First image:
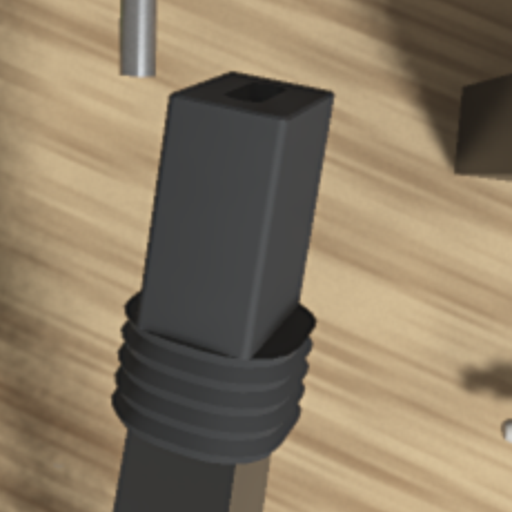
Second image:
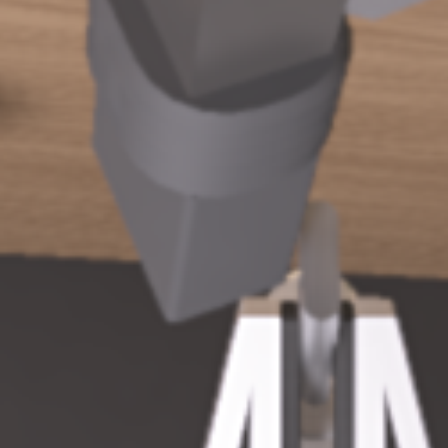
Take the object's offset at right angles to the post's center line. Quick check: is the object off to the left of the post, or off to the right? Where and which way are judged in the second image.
It's off to the left.
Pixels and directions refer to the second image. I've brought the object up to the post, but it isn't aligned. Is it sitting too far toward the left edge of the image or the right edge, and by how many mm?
The left edge, 12.5 mm
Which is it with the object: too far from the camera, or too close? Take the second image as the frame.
Too far from the camera, 4.5 mm.
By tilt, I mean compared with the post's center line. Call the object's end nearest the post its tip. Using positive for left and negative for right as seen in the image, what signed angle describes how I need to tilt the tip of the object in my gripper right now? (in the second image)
-7°
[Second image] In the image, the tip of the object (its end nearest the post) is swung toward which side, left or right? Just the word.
left
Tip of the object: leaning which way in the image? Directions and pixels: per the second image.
Left
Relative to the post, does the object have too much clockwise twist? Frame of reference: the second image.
No.
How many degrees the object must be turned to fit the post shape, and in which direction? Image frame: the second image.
23° clockwise
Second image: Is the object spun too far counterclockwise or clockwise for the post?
Counterclockwise
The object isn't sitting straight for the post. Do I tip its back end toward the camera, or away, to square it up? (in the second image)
Toward
